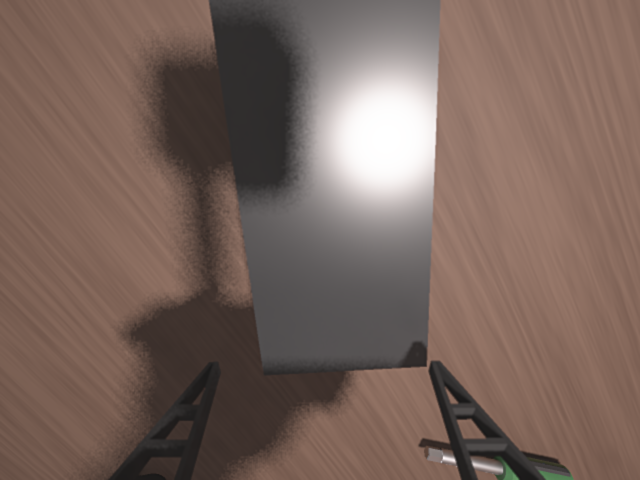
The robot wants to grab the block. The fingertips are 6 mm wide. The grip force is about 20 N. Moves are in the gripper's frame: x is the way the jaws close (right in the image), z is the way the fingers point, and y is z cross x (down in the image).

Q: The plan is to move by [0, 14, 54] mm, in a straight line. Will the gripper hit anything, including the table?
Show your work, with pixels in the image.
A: Path of the gripper's tip: [324, 366] to [323, 292]
Height above the table: 87 mm to 31 mm
After 13 mm, a finger hits the block at [421, 348].
Answer: Yes.
